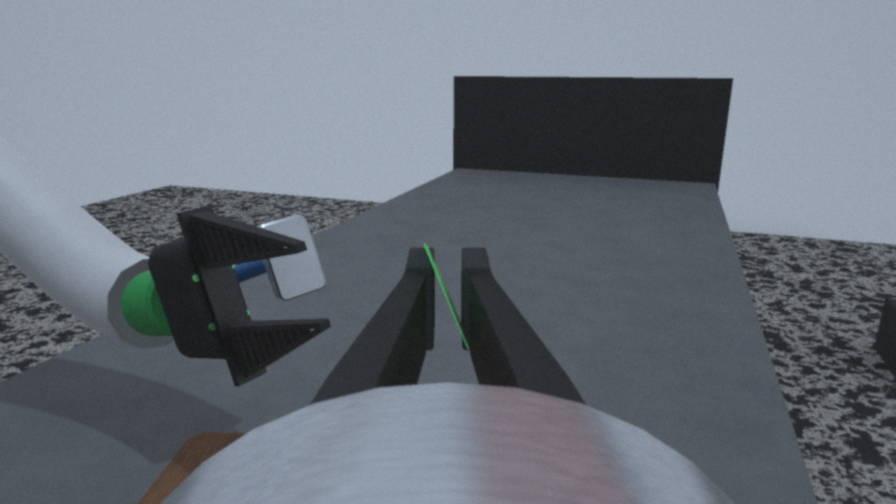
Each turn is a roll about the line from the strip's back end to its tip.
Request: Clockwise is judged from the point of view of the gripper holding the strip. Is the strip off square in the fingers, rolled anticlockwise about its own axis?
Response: yes
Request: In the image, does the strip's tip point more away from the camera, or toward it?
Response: away
